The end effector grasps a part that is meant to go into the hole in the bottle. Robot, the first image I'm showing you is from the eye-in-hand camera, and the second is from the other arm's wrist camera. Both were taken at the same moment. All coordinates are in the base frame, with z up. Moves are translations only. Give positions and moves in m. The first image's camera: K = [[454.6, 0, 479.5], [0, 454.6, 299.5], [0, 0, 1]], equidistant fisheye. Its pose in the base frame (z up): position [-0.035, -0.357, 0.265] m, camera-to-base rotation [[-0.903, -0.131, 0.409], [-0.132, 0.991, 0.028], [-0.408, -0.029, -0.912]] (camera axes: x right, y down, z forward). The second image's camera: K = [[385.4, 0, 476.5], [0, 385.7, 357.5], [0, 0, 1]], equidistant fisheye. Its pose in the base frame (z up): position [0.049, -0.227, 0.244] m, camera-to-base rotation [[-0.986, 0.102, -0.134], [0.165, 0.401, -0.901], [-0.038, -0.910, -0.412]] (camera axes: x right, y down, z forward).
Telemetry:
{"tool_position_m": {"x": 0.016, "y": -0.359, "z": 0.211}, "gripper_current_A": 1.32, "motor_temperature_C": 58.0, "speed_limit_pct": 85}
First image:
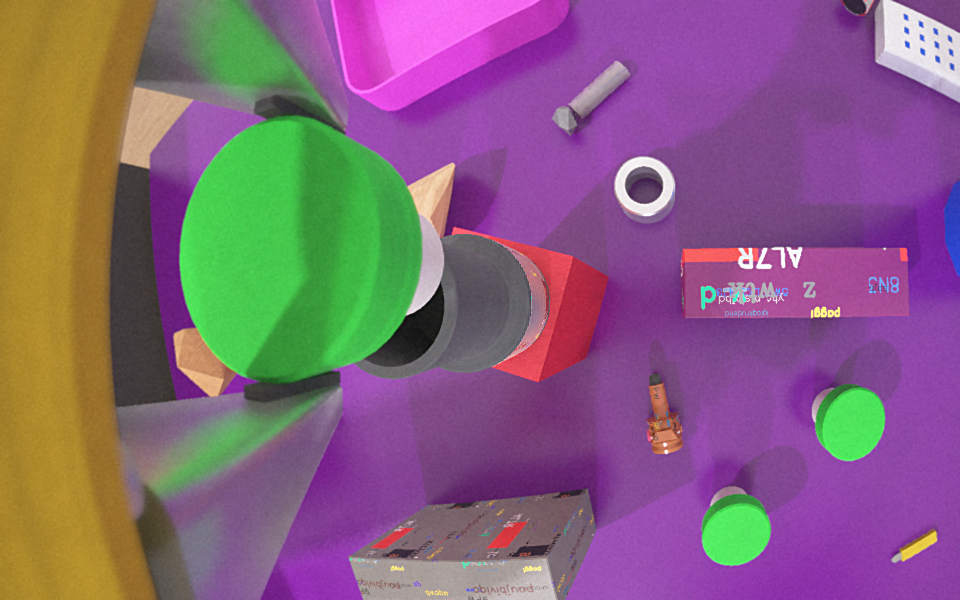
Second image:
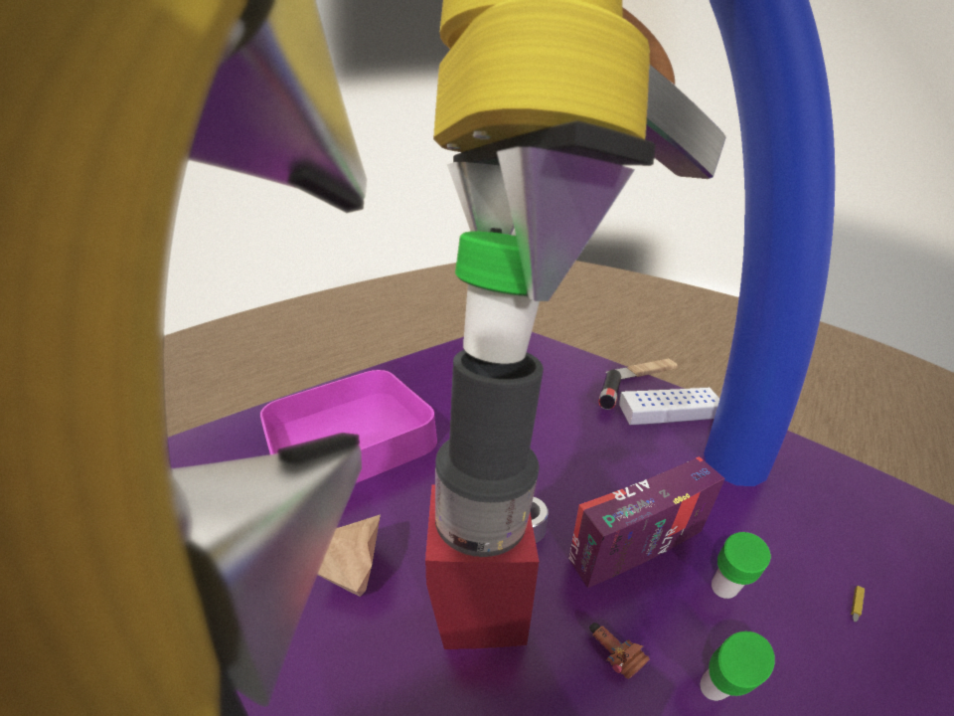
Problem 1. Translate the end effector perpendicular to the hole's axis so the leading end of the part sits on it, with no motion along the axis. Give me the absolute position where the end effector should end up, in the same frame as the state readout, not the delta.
{"x": 0.016, "y": -0.350, "z": 0.211}
